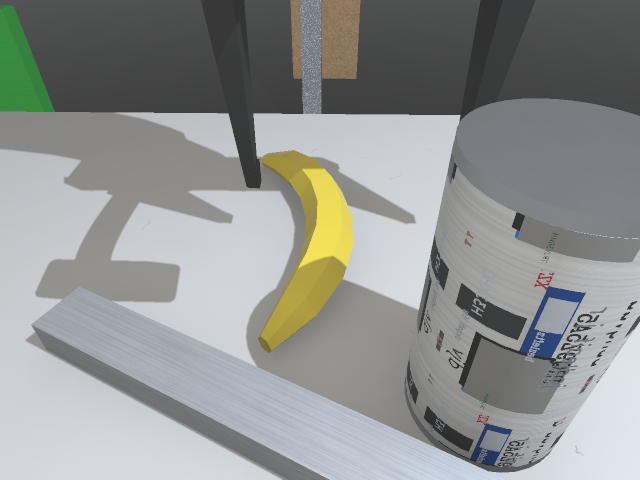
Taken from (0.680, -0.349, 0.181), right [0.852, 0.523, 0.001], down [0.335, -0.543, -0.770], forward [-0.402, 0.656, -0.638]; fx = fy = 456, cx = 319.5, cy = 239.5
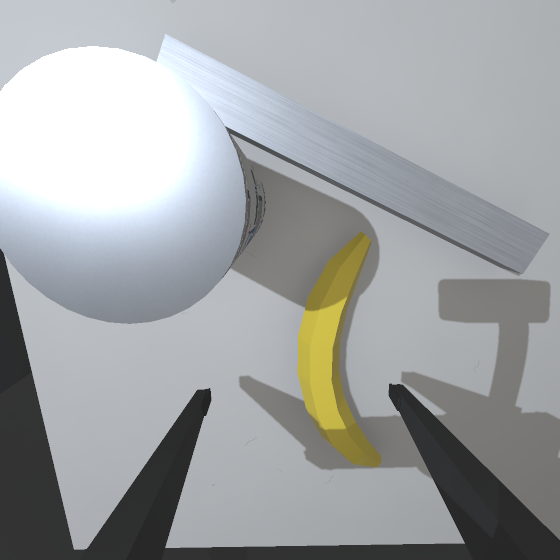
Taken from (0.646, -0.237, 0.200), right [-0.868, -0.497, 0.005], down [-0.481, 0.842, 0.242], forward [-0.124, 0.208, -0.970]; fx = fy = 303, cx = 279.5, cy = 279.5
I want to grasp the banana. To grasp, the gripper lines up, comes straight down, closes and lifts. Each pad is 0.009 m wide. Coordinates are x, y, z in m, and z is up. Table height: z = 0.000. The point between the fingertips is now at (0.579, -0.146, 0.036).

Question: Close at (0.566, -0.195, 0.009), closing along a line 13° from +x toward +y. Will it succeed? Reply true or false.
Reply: true
